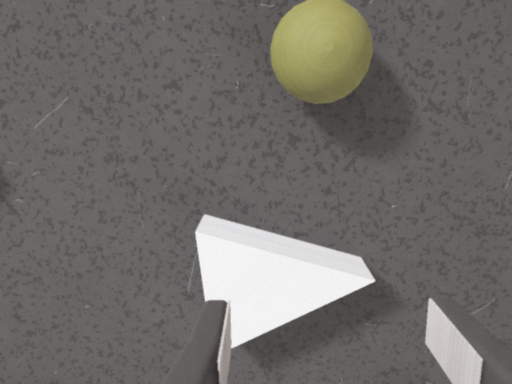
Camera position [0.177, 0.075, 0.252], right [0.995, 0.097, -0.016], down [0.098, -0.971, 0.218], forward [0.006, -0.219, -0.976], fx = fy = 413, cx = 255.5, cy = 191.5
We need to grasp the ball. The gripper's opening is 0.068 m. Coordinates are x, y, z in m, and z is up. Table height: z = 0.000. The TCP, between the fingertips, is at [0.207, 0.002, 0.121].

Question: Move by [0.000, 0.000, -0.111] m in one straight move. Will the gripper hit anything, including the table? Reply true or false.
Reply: true
